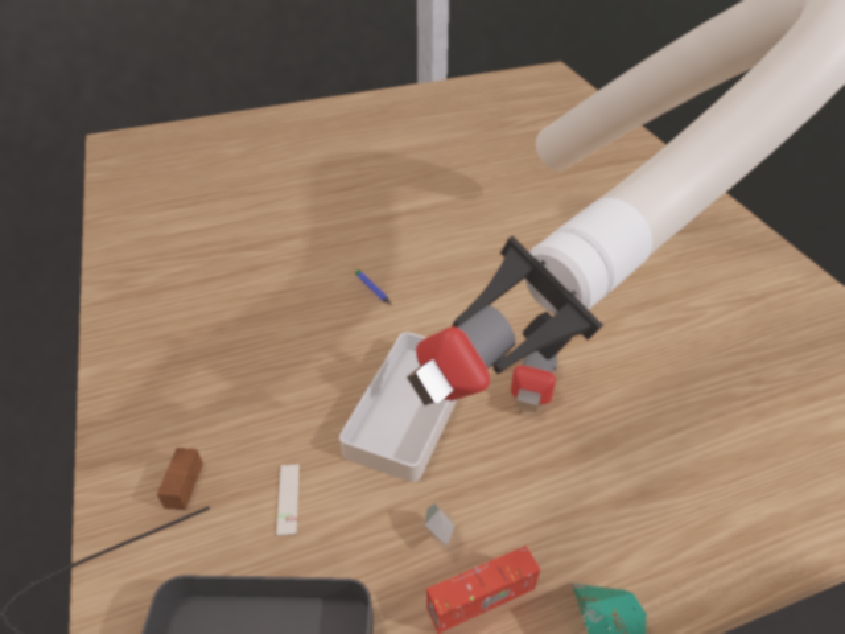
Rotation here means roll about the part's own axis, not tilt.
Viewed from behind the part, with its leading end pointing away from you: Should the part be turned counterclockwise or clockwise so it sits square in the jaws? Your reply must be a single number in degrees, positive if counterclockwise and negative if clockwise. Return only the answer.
-19
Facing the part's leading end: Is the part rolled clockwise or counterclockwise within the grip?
clockwise
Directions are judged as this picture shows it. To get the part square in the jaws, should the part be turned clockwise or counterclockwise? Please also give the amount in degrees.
counterclockwise, 19°
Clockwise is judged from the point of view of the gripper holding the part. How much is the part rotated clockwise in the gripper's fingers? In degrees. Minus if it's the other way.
-19
